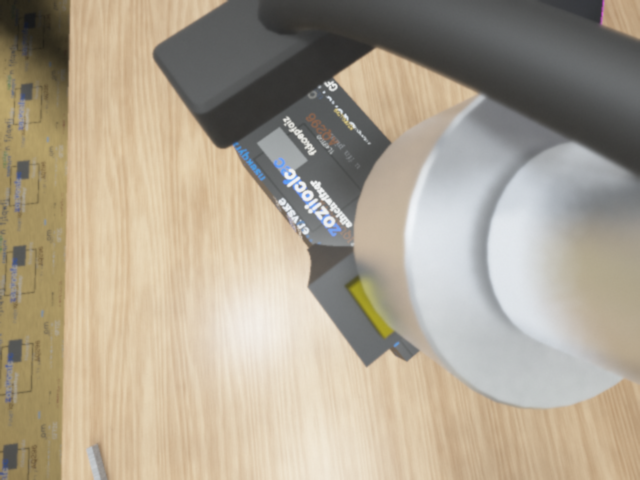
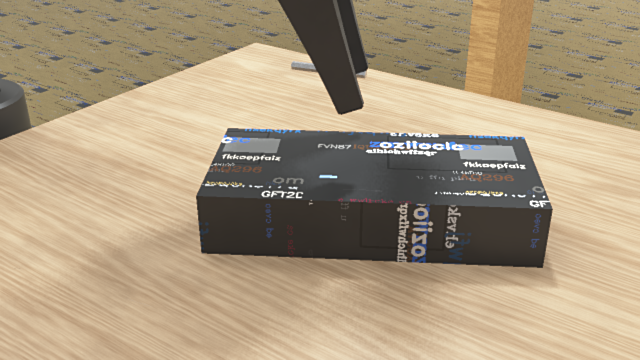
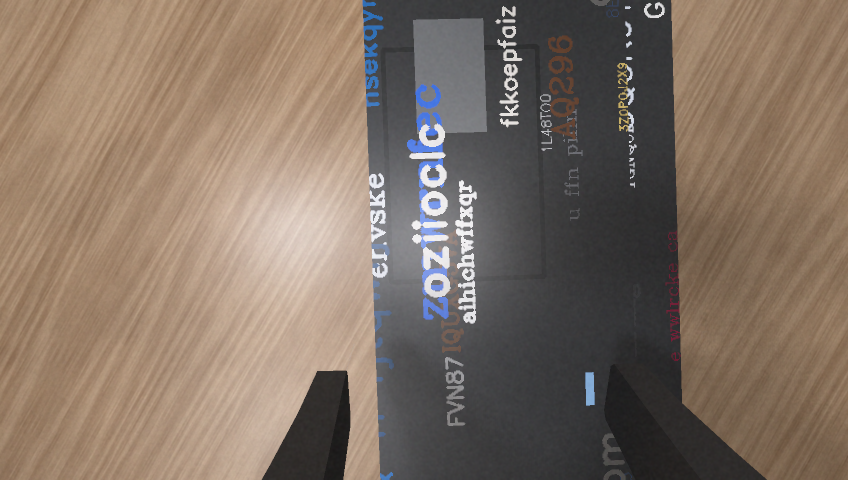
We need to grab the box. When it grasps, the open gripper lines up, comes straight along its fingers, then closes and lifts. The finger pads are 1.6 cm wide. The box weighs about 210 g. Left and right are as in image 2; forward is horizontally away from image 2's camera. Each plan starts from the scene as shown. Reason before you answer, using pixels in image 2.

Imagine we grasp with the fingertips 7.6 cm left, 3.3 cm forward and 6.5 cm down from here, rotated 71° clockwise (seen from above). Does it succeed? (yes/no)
Open fingertips: (203, 162) and (288, 153)
Their height above the table: 1.8 cm
Way in: clear.
The fingers overlap it by 2.2 cm from their tips.
They meet a corner or a slope.
That's too steep for friction to hold.
Answer: no

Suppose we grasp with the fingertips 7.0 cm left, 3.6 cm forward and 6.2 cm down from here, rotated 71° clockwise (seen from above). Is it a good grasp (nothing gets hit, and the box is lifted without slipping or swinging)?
Open fingertips: (212, 156) and (296, 148)
Their height above the table: 2.1 cm
Way in: clear.
The fingers overlap it by 1.9 cm from their tips.
They meet a corner or a slope.
That's too steep for friction to hold.
Answer: No

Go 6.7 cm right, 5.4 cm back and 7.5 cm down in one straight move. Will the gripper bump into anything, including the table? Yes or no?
Path of the gripper's tip: (355, 90) to (463, 234)
Height above the table: 8.3 cm to 0.7 cm
After 6.1 cm, a finger hits the box at (402, 195).
Answer: Yes
